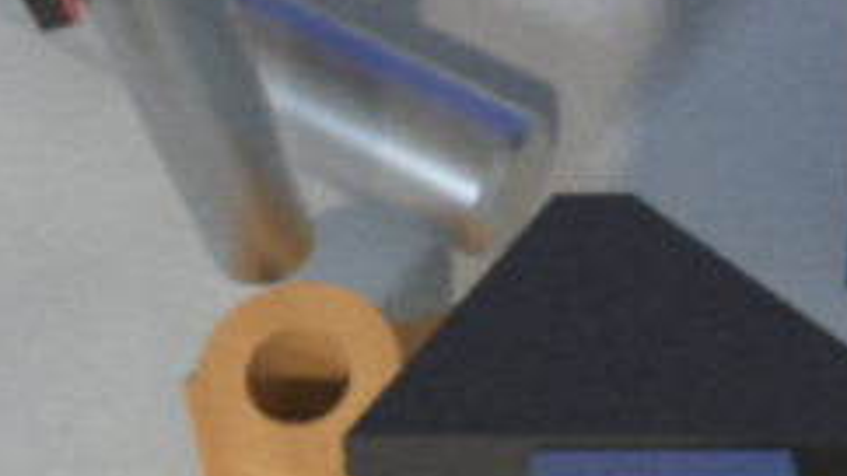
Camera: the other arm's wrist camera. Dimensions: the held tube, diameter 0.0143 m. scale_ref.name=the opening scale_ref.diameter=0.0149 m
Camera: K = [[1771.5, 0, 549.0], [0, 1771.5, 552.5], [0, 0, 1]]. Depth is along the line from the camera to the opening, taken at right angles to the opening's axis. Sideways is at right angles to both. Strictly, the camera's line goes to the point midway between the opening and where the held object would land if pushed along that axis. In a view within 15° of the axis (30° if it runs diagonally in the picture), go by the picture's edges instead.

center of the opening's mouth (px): (298, 375)
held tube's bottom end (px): (260, 235)
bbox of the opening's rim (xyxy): [244, 326, 351, 425]
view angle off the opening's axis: 26°
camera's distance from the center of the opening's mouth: 24.7 cm
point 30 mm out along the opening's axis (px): (253, 274)
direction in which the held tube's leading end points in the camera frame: [0.04, 0.28, 0.96]
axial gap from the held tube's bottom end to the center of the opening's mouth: 18 mm
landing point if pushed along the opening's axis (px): (286, 298)
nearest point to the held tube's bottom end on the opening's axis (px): (272, 317)
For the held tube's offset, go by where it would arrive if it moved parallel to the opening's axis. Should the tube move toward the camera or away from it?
toward
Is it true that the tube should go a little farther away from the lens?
No
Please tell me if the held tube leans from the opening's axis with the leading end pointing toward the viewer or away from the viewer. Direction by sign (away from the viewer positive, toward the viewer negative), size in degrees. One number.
2
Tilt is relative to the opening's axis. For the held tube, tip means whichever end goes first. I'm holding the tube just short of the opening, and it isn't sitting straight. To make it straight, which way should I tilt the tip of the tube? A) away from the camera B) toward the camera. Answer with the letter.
B
